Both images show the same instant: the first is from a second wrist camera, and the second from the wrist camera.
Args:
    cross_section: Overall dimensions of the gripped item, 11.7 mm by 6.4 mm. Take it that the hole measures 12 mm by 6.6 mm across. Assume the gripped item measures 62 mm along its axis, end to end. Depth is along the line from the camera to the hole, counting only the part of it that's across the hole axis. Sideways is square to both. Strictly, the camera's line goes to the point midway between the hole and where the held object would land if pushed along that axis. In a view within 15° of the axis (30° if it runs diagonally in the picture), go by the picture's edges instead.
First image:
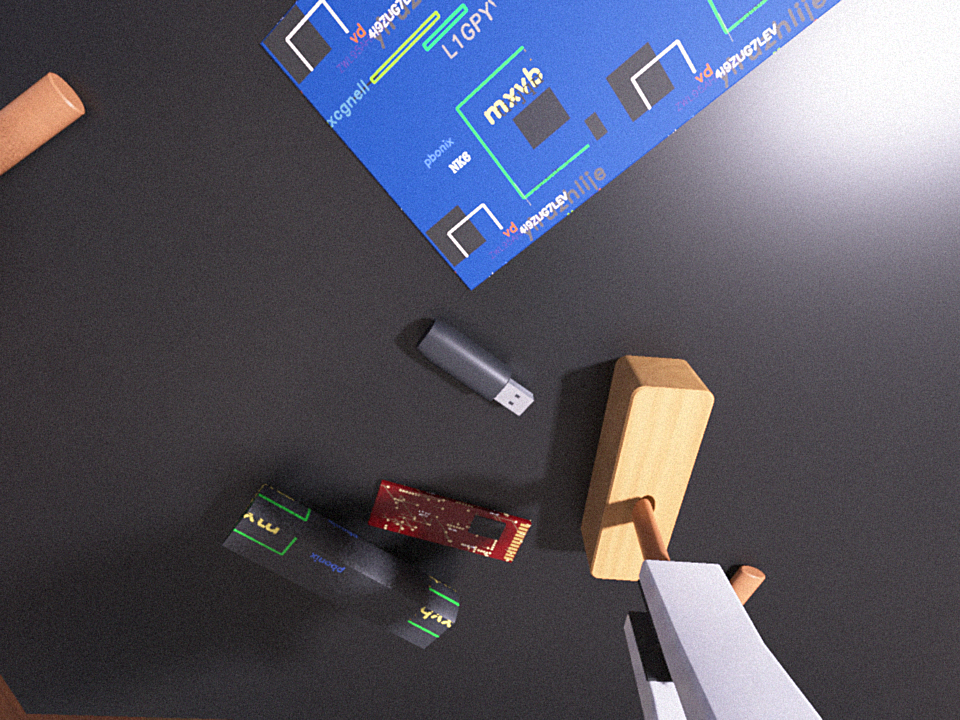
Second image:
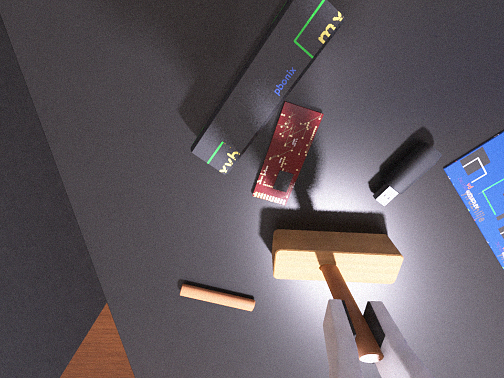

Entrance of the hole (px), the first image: [644, 508]
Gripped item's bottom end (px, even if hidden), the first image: [641, 511]
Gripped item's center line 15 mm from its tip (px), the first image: [650, 542]
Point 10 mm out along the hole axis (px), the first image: [652, 529]
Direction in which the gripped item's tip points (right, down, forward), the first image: [0.09, -0.38, 0.92]
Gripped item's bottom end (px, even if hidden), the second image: [329, 267]
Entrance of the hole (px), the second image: [327, 268]
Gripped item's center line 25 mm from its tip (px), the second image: [342, 296]
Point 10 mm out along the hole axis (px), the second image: [331, 279]
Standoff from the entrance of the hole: 0.0015 m
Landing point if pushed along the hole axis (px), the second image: [328, 266]
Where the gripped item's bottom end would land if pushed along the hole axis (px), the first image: [639, 508]
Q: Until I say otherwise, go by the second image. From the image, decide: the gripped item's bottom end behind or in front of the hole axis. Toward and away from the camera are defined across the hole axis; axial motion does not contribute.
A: In front
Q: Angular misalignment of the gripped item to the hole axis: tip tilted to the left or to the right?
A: Left
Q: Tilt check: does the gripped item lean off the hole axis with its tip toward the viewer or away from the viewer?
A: Away
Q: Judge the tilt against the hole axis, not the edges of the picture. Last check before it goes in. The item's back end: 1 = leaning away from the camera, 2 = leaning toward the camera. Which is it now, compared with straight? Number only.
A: 2
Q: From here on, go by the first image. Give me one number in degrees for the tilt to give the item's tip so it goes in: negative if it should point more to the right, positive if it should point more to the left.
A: +2°
